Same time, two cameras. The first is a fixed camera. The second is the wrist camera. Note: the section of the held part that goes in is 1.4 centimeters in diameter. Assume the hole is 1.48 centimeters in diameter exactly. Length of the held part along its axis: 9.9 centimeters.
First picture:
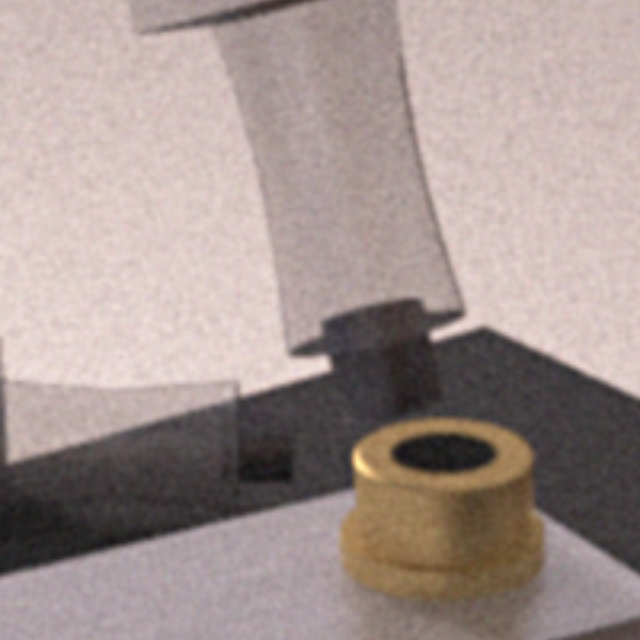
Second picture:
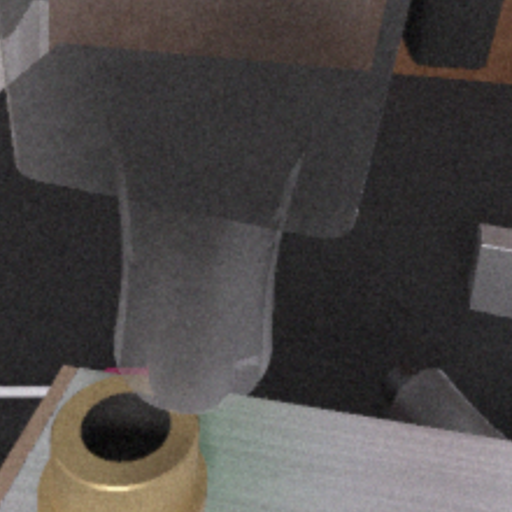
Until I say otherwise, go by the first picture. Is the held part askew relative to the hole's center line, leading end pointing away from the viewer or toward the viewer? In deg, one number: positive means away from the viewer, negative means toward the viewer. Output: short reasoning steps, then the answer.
If it were straight, the held part would be seen about 67° from end-on
It's seen about 81° from end-on
Its back end leans 81 - 67 = 14° away from the viewer, so its leading end points toward the viewer
Final answer: -14
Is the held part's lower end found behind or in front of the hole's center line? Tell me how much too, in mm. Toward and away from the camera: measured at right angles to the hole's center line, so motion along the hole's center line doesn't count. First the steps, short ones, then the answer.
The first picture: leading end at [393, 409], hole at [443, 453]
The second picture: leading end at [191, 374], hole at [126, 425]
Let g be the gap along the axis, d the offset away from the first picture's camera, and s the offset to the right in the first picture
s ≈ -6.8 mm
In the first picture it looks 5.8 mm out along the axis: 0.92 g + 0.4 d = 5.8
In the second picture it looks 6.8 mm out along the axis: 0.72 g - 0.45 d + 0.53 s = 6.8
Solving: g = 9.6 mm, d = -7.7 mm
Final answer: 7.7 mm in front
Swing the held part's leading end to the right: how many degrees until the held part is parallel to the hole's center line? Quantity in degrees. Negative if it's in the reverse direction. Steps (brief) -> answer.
Leading end at [393, 409]
50 mm back along its center line: [310, 37]
If it were straight, that would be at [395, 44]
The difference has a component of 86.6 px to the left
At about 7.79 px/mm, that's 86.6 / 7.79 = 11.1 mm
Its back end leans asin(11.1 / 50) = 13° that way, so its leading end points to the right
Final answer: -13
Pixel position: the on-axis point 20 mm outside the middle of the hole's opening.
[445, 315]
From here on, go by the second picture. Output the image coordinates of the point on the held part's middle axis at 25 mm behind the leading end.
[198, 276]
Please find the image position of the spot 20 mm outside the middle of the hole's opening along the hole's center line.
[130, 322]
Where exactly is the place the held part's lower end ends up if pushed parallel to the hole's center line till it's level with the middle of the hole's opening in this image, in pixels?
[188, 422]
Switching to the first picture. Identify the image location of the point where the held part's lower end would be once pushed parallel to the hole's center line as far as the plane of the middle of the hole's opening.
[393, 475]
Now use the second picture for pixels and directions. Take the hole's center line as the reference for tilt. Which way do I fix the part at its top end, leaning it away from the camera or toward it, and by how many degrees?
Away from the camera, 18°
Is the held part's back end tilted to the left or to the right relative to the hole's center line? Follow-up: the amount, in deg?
1° left
